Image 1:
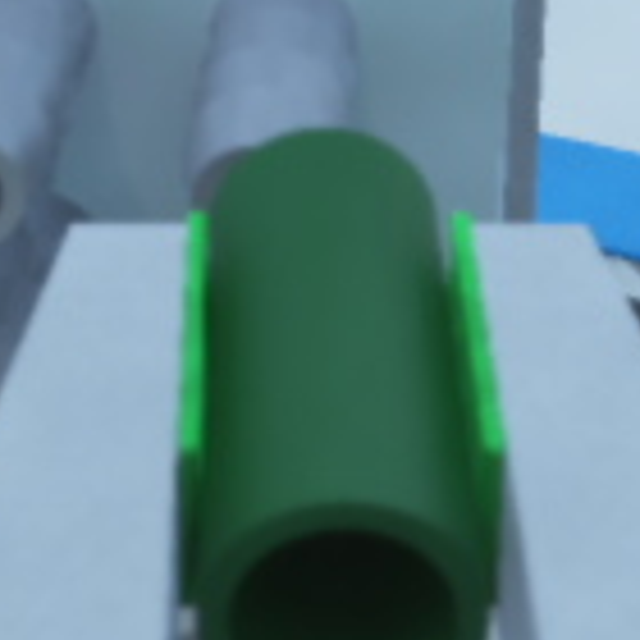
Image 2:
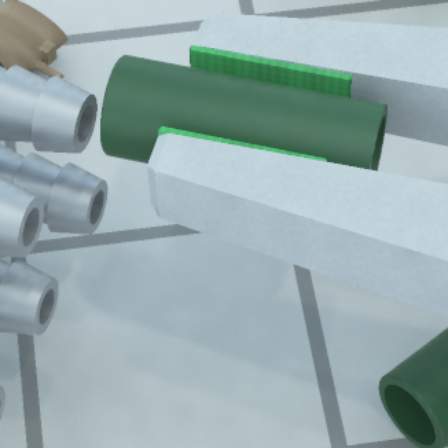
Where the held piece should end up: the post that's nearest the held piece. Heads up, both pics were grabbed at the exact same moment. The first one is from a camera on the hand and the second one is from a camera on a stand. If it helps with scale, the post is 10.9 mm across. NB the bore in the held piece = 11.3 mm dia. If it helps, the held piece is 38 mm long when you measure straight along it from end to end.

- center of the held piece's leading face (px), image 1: [322, 225]
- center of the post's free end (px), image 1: [256, 204]
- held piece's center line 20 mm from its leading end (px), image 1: [332, 410]
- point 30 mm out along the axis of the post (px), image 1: [211, 491]
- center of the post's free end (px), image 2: [85, 123]
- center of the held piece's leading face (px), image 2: [115, 105]
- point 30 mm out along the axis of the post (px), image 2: [288, 178]
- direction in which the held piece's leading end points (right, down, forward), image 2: [-0.97, -0.21, 0.14]
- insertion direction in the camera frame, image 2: [-0.95, -0.27, 0.18]
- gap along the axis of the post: 3 mm
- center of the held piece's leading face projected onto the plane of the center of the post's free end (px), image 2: [97, 100]
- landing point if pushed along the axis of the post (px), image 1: [325, 203]
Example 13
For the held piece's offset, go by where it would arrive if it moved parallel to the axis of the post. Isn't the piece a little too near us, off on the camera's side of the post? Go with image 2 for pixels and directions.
No
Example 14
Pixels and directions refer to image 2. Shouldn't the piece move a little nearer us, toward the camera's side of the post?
Yes
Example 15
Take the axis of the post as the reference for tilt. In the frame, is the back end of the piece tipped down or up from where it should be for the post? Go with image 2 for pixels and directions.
up
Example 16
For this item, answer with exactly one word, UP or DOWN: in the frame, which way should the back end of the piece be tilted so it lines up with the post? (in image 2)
DOWN
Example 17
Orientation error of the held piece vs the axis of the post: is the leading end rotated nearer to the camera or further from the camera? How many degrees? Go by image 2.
3° nearer
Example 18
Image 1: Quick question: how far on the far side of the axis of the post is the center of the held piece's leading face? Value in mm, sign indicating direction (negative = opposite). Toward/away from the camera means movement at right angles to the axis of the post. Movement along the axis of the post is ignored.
-1
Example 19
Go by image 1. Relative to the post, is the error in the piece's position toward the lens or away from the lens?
Toward the lens
